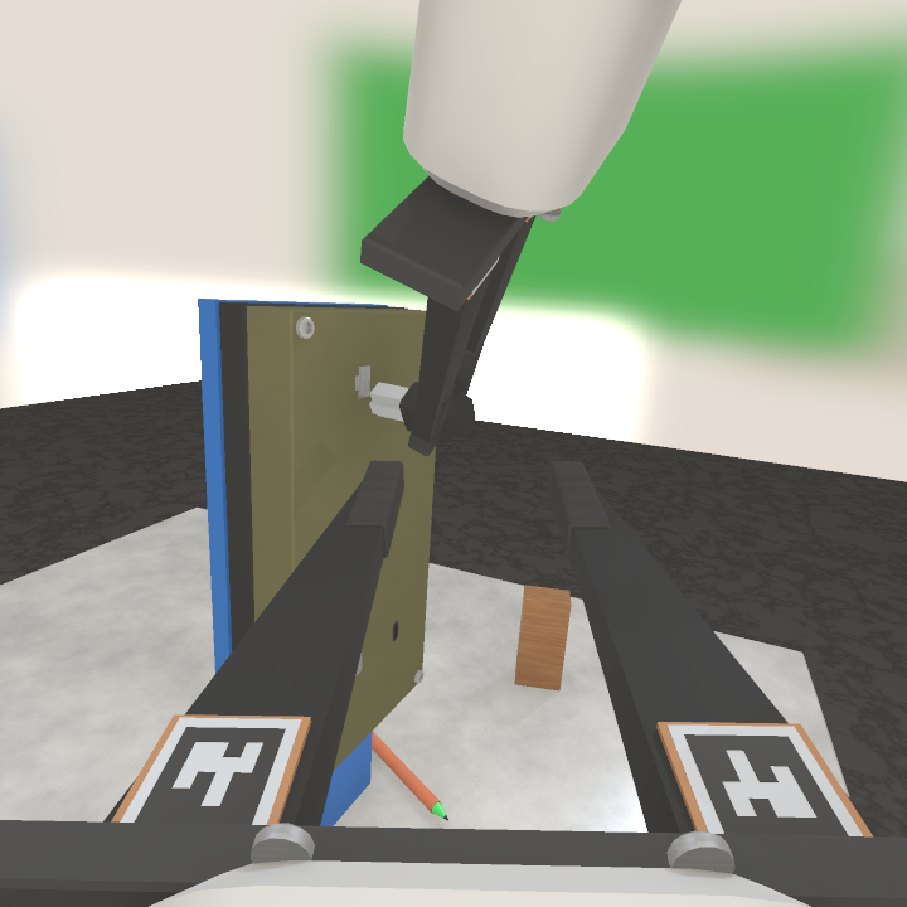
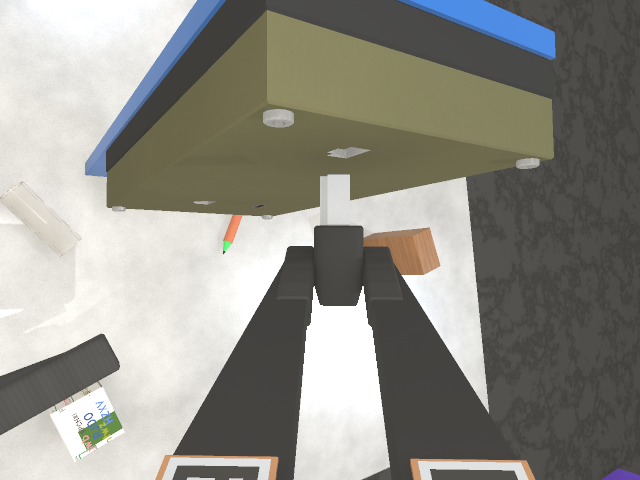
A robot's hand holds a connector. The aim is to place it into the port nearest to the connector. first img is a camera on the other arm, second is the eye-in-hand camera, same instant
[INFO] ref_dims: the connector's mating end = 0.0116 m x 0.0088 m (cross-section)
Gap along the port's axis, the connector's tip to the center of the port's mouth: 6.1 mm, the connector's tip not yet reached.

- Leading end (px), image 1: [377, 399]
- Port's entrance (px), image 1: [364, 382]
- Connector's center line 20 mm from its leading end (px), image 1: [422, 408]
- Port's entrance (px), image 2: [348, 153]
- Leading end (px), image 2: [338, 176]
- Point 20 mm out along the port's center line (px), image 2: [349, 220]
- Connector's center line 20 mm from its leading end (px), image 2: [338, 242]
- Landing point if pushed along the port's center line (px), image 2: [338, 157]
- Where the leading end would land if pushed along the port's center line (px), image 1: [364, 396]
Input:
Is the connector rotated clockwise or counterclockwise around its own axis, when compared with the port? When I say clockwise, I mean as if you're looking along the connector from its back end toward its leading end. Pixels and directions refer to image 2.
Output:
Counterclockwise
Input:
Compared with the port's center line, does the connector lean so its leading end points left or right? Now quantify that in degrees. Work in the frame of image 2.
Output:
Right, 1°
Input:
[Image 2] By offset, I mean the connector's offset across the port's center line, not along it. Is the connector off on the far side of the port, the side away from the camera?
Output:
Yes
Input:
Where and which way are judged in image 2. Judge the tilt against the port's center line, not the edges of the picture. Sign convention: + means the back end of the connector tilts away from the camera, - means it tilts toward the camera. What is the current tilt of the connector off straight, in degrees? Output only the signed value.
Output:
+2
